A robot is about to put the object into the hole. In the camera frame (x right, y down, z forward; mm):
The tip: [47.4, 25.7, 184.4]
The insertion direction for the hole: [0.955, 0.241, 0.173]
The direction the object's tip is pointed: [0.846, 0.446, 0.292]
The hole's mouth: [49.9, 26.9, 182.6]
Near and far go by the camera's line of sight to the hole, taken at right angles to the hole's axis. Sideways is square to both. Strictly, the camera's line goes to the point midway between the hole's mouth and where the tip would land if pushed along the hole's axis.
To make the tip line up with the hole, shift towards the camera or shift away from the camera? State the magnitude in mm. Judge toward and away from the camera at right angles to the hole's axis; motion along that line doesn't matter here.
towards, 2.2 mm

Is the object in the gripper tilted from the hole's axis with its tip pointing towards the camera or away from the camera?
away

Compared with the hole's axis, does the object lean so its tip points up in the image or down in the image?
down

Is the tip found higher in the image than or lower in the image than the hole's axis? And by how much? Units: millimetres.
higher, 0.7 mm
